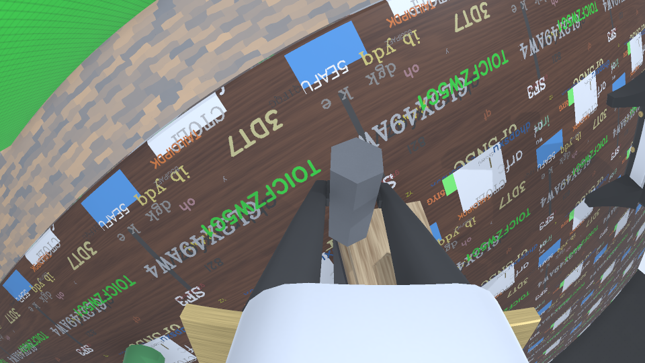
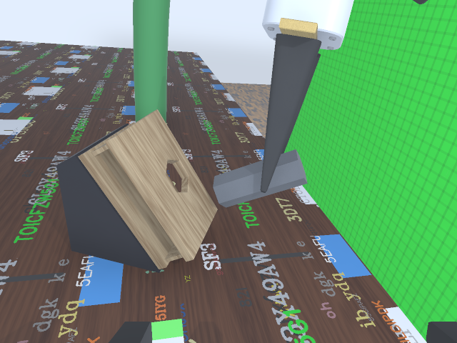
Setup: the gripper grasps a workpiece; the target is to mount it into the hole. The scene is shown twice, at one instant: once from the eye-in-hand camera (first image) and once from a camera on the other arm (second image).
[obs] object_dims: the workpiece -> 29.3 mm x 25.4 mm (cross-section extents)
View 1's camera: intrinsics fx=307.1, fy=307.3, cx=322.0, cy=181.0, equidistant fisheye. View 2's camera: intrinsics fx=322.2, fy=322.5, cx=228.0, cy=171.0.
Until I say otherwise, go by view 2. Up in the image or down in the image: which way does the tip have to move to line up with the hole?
Up
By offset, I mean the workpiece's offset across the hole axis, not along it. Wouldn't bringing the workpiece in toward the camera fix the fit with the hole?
Yes
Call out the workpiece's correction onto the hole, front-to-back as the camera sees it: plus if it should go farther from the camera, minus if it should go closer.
-37 mm
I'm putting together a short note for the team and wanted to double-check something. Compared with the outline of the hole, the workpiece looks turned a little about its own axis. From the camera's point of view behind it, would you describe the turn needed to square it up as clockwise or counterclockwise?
Counterclockwise
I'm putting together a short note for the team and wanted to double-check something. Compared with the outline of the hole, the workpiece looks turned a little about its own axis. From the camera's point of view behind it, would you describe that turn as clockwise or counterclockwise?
Clockwise
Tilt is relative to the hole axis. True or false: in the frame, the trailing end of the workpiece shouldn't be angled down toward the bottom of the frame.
True
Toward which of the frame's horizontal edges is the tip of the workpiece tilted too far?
Toward the top edge
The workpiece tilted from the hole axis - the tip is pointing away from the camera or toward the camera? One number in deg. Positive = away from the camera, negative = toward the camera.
-6
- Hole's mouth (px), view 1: (393, 272)
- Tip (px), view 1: (347, 227)
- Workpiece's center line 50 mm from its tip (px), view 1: (353, 185)
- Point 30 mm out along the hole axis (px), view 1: (407, 259)
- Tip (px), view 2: (220, 191)
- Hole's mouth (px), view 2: (178, 175)
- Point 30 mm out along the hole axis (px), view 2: (210, 162)
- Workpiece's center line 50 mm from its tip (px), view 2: (274, 174)
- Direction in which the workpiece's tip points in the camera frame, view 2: [-0.91, 0.30, 0.30]
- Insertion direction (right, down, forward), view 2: [-0.85, 0.34, 0.40]
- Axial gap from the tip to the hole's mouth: 11 mm
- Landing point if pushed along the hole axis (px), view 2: (210, 195)
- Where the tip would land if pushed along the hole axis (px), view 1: (345, 232)
